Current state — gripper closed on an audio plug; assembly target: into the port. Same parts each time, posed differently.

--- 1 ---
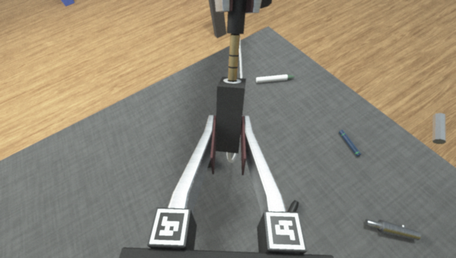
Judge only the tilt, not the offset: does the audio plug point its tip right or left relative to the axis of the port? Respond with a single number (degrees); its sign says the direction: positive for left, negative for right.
0
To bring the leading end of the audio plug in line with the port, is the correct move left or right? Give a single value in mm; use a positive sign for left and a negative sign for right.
0.0

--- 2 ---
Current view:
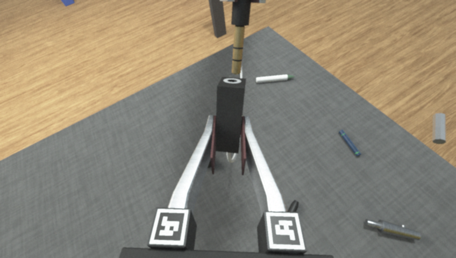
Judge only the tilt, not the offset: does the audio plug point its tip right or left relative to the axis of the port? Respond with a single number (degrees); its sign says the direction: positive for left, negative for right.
0
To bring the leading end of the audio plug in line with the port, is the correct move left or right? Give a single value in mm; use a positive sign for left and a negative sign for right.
2.4

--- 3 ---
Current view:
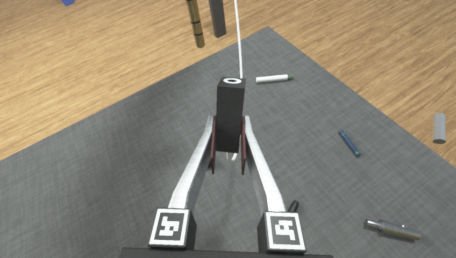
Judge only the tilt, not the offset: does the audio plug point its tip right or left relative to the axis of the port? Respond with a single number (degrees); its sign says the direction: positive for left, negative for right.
-9
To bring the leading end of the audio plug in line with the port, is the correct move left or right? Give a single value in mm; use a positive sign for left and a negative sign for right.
-22.6

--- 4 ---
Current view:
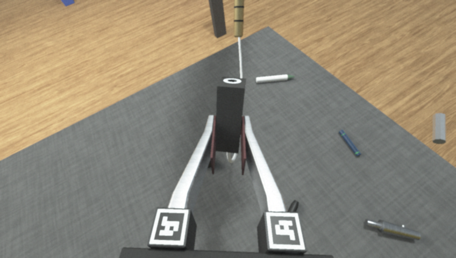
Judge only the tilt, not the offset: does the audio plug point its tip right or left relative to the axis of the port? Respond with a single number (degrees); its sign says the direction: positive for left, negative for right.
-3
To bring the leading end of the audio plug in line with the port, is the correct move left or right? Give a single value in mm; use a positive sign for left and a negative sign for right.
2.1

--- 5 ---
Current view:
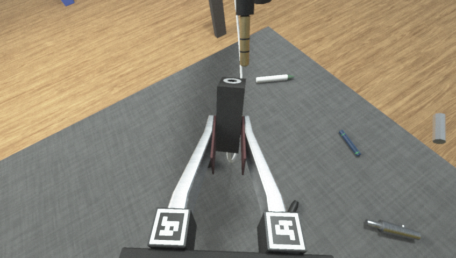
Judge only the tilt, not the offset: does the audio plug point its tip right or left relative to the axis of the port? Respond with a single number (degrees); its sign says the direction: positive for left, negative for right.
-5
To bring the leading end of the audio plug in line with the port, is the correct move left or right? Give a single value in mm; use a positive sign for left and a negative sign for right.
7.6

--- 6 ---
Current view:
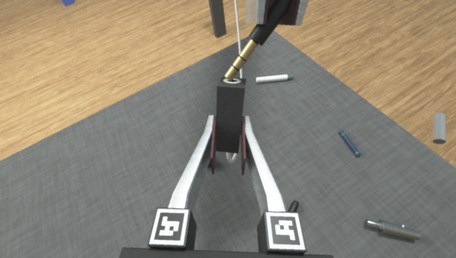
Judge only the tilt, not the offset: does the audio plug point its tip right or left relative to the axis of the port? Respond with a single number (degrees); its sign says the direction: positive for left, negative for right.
33
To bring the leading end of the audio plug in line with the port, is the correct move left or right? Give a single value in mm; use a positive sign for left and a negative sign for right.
-3.4

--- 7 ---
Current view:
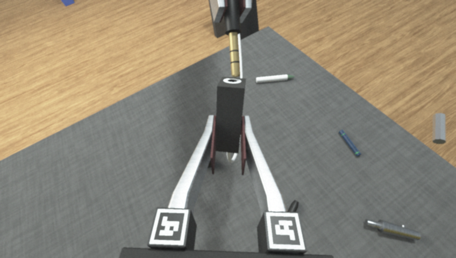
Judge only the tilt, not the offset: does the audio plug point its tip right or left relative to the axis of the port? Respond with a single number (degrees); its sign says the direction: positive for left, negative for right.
-8
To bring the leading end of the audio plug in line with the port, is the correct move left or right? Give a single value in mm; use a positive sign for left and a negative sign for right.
2.4

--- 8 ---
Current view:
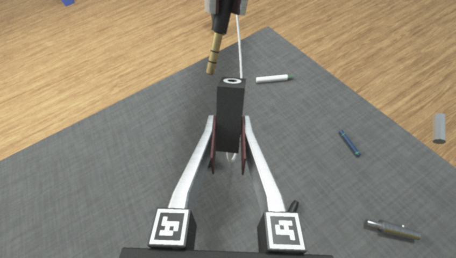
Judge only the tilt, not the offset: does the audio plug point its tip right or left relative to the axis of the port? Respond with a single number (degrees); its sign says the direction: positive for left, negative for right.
12
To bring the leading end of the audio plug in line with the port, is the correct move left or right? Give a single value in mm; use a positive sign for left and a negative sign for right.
-16.7
